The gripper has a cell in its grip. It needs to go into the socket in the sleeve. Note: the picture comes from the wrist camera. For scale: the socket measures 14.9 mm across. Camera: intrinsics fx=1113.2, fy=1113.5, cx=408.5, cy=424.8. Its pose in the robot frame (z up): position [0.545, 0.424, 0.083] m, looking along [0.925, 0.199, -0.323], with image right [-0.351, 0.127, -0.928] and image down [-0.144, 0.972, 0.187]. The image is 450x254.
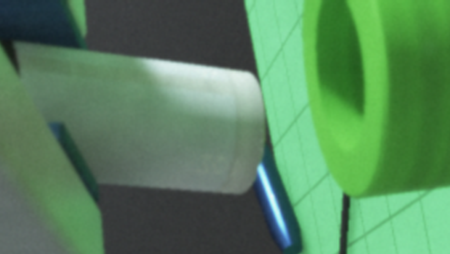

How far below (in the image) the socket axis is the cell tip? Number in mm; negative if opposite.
5
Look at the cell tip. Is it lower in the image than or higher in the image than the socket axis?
Lower
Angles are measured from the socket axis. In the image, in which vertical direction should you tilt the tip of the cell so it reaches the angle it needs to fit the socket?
Up
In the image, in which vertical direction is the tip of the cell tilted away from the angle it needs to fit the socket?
Down
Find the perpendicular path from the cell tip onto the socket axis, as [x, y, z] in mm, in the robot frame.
[-30.5, -2.7, 0.0]
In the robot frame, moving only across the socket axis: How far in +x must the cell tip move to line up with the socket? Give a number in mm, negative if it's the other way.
-30
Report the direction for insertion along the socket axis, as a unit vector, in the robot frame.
[0.00, 0.00, -1.00]
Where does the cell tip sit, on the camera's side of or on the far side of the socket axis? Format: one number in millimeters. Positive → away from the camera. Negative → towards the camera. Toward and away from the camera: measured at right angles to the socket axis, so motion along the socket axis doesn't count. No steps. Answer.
30
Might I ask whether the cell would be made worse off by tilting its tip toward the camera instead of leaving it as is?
No
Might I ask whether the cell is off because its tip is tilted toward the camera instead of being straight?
No
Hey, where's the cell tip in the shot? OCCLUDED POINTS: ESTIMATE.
(244, 134)
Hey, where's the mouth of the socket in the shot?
(339, 71)
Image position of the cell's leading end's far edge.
(224, 133)
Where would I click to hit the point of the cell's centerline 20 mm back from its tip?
(77, 116)
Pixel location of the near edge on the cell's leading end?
(267, 134)
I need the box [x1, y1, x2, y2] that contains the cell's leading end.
[224, 73, 267, 193]
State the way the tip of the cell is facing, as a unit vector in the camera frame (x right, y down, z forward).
[0.87, -0.03, 0.50]
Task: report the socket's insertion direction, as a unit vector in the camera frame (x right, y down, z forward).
[0.93, -0.19, 0.32]
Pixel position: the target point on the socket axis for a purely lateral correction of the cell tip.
(308, 74)
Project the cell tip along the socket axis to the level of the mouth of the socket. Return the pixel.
(269, 131)
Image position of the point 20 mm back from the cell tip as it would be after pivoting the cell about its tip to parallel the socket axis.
(76, 151)
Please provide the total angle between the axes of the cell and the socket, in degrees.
14°
